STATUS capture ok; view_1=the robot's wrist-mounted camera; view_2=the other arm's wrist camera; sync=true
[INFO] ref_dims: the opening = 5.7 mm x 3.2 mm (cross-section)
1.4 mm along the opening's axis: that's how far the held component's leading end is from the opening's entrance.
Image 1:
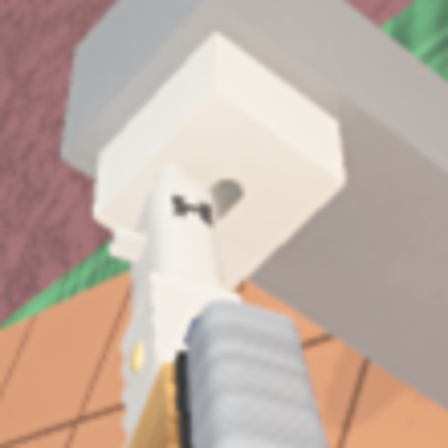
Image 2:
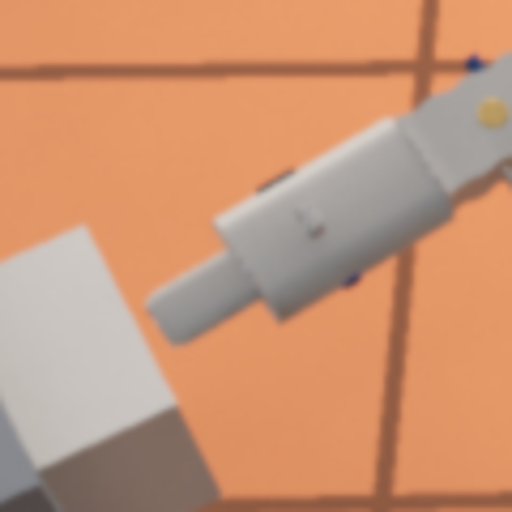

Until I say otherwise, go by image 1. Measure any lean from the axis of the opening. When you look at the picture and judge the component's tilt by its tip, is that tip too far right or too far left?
The tip is too far left.

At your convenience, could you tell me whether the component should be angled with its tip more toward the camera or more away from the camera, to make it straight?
Toward

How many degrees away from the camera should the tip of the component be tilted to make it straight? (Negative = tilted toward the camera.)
-5.8°

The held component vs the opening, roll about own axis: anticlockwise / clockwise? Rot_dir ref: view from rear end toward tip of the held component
Anticlockwise

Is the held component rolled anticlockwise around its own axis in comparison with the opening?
Yes

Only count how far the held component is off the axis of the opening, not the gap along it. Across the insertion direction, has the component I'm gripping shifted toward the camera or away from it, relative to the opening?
It has shifted toward the camera.

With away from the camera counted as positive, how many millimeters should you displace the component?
3.0 mm
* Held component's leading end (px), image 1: (167, 182)
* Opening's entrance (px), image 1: (218, 200)
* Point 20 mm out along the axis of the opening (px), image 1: (219, 332)
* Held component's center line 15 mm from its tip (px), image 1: (174, 264)
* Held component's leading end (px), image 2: (157, 326)
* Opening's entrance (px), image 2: (155, 362)
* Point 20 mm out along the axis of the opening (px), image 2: (386, 253)
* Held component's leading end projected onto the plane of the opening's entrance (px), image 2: (140, 333)
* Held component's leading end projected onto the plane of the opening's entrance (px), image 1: (167, 173)
